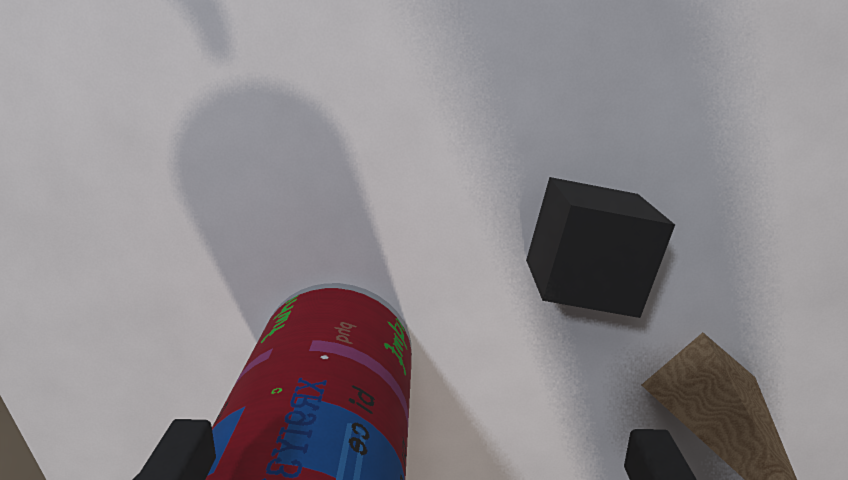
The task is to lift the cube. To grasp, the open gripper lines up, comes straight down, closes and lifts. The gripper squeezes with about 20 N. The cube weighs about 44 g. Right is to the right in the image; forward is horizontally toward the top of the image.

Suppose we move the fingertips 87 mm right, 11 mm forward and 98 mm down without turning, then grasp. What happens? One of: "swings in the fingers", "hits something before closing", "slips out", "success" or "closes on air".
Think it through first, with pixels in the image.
Open fingertips: (533, 236) and (776, 241)
Their height above the table: 17 mm
Way in: clear.
The fingers overlap it by 19 mm from their tips.
Width at the pads: 37 mm
Once gripped, the pads press on it about 5° from head-on.
Weight: about 44 g
Center of mass: (592, 244), 3 mm horizontally from the middle of where it's gripped
The pads can hold that.
Answer: success

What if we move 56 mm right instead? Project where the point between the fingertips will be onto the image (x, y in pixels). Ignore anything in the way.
(671, 445)

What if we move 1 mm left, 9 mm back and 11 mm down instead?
(415, 441)
